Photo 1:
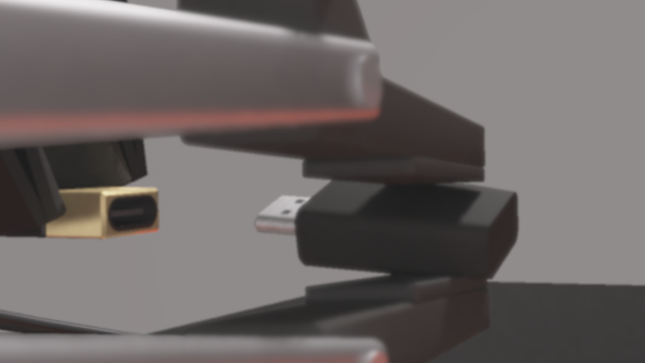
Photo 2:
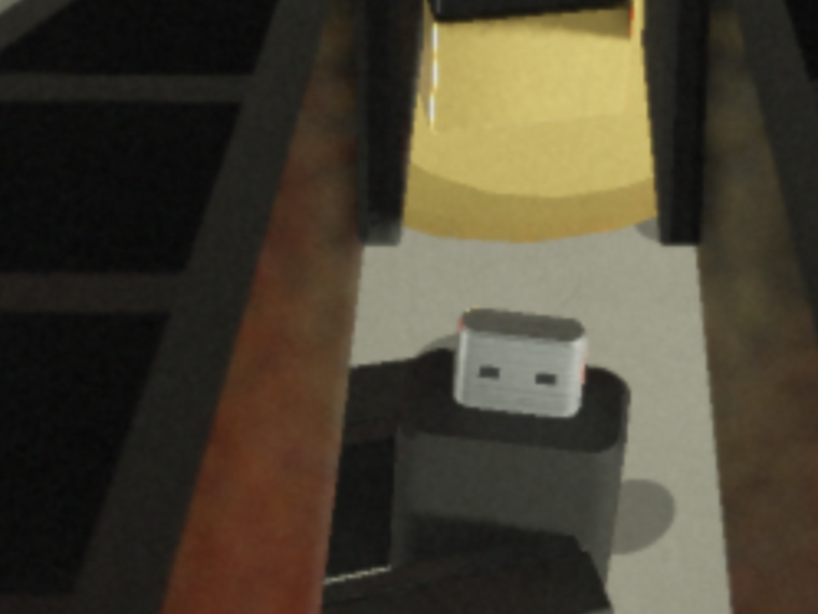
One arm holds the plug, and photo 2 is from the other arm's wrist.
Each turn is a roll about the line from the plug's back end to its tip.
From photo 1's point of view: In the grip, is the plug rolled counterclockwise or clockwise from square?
counterclockwise

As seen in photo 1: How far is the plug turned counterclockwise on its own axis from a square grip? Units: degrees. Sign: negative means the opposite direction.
23

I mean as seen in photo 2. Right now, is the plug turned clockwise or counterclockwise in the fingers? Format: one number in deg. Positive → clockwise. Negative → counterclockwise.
23

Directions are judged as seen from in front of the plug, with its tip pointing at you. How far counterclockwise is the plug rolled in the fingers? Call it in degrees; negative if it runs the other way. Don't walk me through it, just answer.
-23
